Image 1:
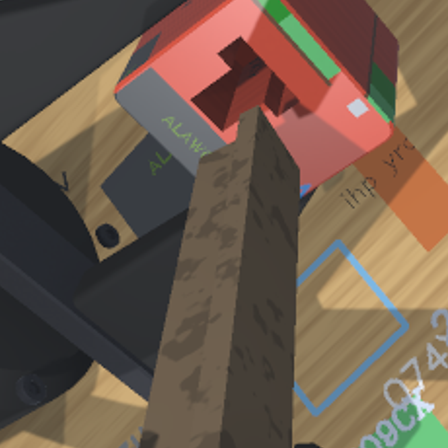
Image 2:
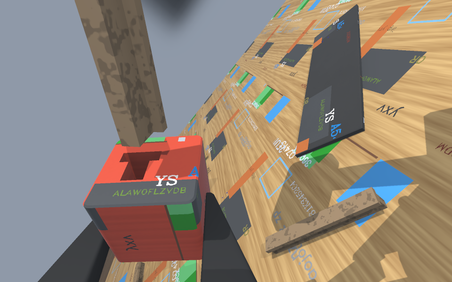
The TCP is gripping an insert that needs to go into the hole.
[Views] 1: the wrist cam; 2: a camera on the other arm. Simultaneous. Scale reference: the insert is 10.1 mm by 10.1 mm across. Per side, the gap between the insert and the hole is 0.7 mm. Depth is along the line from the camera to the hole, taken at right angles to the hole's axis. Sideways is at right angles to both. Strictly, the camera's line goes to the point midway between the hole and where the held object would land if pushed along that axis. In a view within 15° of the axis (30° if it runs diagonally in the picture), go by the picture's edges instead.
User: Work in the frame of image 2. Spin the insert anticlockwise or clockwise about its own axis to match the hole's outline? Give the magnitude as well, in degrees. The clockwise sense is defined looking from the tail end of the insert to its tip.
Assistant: Anticlockwise, 11°
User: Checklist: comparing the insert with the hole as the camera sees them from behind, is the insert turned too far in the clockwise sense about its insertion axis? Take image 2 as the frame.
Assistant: Yes
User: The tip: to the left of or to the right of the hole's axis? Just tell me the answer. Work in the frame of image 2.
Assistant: Right
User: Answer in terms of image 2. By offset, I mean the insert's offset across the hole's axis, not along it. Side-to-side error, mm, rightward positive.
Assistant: 3.3 mm
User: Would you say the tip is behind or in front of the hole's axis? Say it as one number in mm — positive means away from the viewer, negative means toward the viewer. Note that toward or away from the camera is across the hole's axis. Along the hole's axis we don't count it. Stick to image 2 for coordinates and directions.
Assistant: -2.1
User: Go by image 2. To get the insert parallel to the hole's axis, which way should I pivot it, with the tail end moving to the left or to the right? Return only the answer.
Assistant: Left
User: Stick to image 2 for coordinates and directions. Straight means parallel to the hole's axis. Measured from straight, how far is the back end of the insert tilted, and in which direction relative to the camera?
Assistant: 6°, away from the camera
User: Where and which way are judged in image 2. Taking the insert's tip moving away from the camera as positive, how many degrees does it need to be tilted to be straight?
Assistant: 6°
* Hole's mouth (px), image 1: (238, 93)
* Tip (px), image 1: (244, 155)
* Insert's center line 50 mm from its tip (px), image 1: (209, 421)
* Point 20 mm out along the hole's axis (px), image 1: (212, 174)
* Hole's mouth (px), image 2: (137, 165)
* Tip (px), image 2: (141, 136)
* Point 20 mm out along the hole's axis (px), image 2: (113, 101)
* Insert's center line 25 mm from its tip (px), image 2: (111, 28)
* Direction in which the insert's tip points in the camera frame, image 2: [0.07, 0.86, 0.51]
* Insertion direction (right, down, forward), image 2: [0.07, 0.79, 0.61]
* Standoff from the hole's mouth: 10.1 mm
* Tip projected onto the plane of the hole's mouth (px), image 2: (150, 165)
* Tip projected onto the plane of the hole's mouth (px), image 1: (255, 115)
